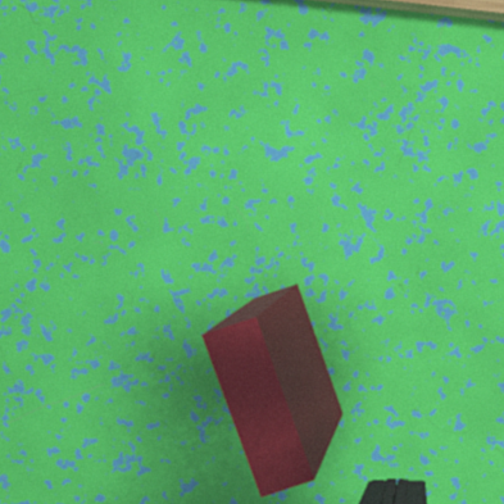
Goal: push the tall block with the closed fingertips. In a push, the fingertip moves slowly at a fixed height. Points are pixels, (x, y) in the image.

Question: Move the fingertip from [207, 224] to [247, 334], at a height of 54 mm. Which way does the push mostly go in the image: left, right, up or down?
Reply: down

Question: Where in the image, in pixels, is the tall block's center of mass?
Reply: [281, 379]

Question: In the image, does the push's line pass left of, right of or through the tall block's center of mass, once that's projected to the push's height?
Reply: Through it

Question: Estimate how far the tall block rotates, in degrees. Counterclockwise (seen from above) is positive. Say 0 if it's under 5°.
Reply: 0
